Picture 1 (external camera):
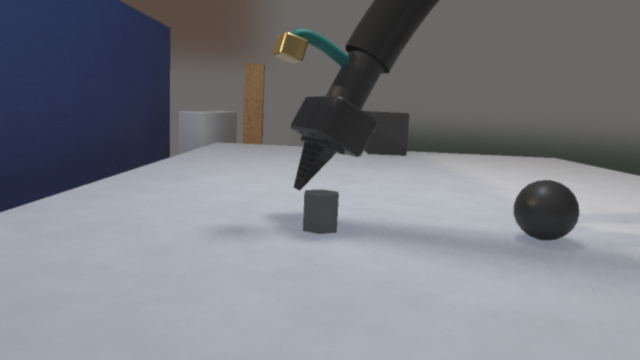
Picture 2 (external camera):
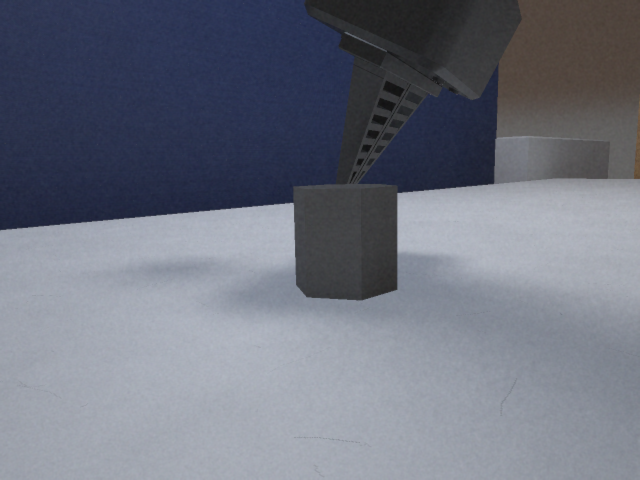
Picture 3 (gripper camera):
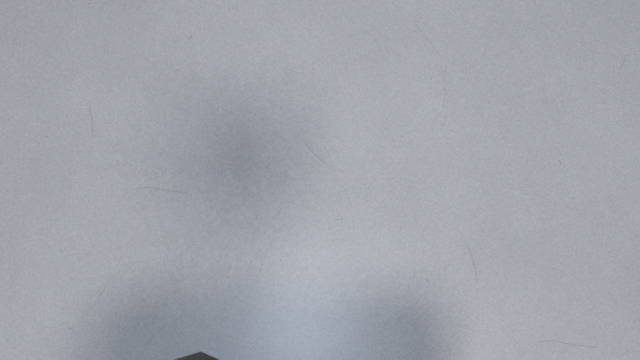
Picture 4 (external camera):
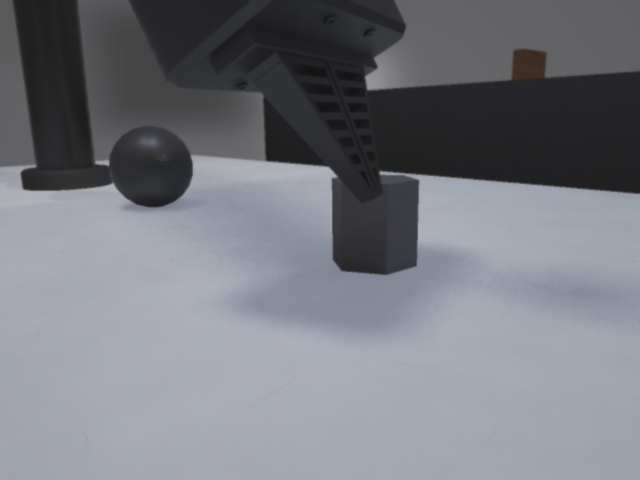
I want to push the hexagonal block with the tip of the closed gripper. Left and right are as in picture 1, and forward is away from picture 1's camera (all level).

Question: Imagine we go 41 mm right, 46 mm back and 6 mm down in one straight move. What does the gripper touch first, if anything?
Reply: The hexagonal block
